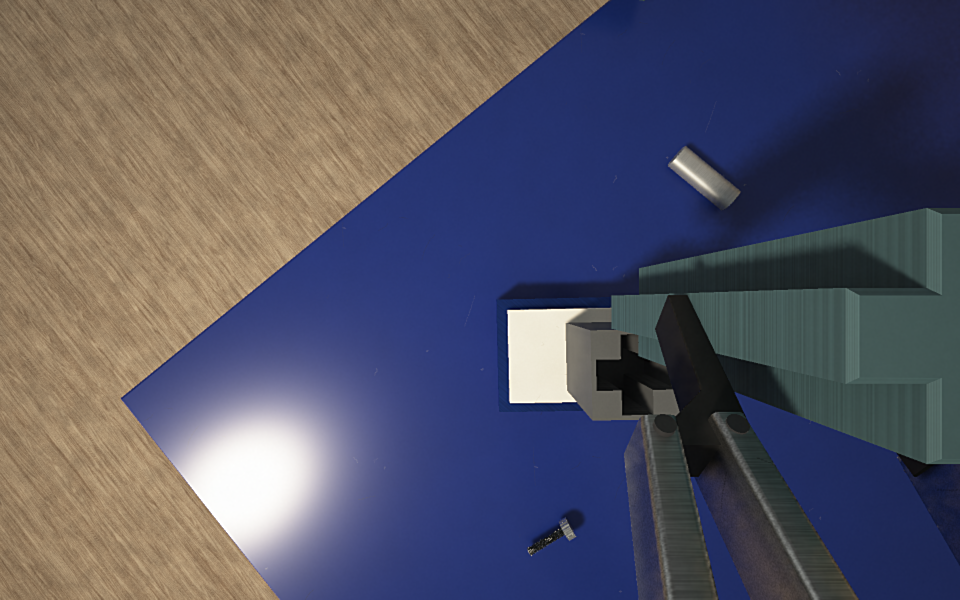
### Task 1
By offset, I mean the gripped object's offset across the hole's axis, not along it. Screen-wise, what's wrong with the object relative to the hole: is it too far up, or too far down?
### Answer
It's too far up on the screen.

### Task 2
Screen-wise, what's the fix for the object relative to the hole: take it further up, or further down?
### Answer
Take it further down on the screen.
